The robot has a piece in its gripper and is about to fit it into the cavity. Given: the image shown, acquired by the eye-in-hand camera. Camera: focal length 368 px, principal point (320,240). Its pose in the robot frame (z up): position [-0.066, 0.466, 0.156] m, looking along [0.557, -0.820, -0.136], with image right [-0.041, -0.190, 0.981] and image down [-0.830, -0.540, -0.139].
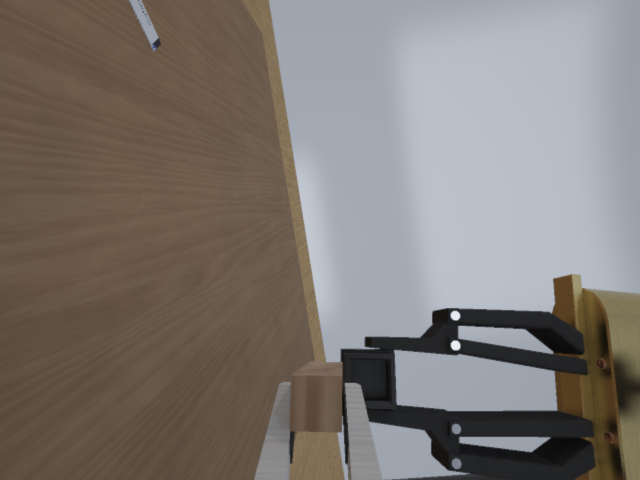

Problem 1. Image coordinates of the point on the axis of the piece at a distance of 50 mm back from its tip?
(319,394)
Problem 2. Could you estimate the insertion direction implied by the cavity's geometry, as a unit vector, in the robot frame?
[0.32, -0.94, -0.11]
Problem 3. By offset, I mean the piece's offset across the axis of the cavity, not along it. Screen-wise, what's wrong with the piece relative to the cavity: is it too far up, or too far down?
It's too far up on the screen.
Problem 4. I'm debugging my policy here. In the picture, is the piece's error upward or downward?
Upward
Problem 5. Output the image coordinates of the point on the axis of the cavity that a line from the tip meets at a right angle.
(369,381)
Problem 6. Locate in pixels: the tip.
(326,379)
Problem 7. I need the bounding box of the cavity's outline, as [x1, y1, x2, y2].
[350, 360, 389, 401]
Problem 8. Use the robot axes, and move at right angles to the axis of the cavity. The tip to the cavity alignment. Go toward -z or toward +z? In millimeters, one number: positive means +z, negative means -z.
20.7
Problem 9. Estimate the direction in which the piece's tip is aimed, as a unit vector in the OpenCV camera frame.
[0.06, 0.26, 0.96]
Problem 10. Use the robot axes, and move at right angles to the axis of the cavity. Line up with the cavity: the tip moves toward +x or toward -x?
-x
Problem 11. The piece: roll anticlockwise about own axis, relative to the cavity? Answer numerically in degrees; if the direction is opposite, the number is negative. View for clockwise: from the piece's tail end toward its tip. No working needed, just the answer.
0
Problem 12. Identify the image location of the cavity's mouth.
(369,380)
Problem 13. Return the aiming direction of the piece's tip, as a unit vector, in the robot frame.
[0.32, -0.94, -0.11]
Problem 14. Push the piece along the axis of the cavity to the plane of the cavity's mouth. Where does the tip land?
(326,378)
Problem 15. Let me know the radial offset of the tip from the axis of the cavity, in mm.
21.0 mm
